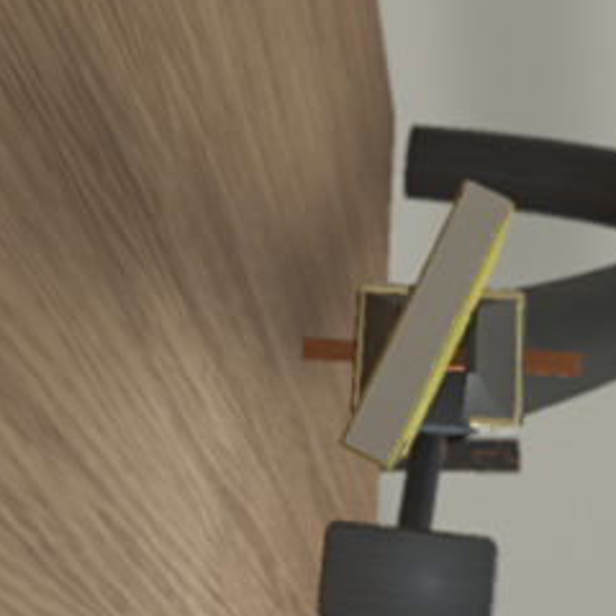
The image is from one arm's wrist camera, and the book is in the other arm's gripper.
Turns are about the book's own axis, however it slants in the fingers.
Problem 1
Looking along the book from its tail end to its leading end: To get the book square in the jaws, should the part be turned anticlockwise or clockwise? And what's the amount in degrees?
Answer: 23° clockwise

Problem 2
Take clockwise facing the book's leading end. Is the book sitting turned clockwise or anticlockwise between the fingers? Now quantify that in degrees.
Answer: 23° clockwise

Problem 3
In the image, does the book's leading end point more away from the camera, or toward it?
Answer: Toward

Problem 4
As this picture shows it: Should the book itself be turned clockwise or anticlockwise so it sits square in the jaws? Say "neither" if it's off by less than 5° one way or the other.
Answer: Anticlockwise
